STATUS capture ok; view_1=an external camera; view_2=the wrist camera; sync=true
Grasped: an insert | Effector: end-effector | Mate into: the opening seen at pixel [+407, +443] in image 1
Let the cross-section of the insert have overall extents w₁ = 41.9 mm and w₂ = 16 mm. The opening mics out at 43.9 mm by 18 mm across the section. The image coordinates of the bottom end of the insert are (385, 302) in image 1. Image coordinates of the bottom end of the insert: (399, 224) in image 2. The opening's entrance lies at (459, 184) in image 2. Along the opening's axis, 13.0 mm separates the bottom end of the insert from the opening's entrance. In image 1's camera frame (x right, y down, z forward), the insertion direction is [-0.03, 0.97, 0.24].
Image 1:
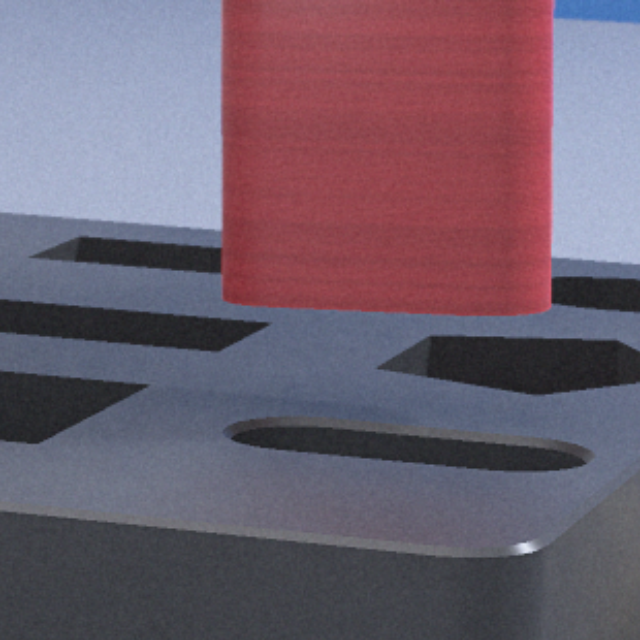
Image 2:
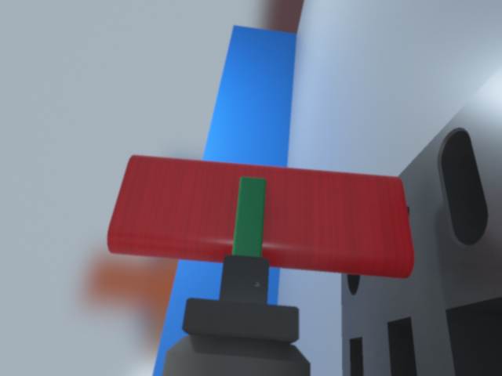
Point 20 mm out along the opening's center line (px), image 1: (412, 279)
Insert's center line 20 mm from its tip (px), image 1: (385, 142)
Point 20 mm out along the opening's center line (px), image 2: (403, 176)
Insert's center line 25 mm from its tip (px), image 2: (336, 219)
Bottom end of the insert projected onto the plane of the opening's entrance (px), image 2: (431, 229)
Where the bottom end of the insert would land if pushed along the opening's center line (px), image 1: (382, 405)
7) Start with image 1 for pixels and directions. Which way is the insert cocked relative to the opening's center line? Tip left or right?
Right
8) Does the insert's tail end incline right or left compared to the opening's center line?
Left
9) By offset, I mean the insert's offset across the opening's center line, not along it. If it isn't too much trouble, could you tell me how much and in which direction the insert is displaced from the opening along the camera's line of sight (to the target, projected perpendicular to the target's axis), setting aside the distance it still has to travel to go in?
22.0 mm away from the camera
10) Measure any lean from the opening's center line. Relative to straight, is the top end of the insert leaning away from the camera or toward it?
It leans 3 degrees away from the camera.
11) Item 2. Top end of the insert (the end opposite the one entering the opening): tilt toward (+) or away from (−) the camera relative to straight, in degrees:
-3°
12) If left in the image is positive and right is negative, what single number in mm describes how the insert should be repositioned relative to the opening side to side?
-3.2 mm
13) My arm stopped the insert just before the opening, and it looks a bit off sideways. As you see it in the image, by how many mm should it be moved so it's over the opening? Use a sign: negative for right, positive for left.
-3.2 mm
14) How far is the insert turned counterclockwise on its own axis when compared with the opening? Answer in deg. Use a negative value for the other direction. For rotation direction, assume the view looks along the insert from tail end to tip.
0
